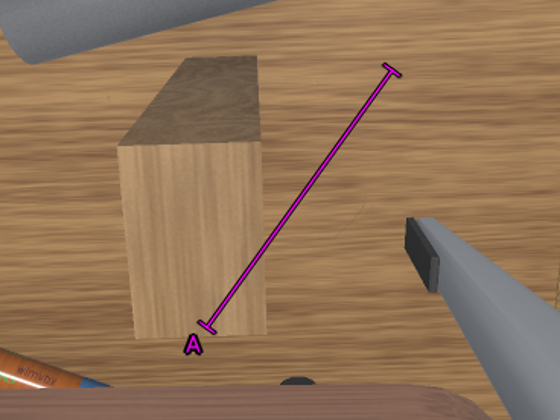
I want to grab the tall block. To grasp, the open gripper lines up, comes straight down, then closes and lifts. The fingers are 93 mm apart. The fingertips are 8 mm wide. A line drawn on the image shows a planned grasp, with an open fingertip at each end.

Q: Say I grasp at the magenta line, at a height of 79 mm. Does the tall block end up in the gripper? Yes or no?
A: No
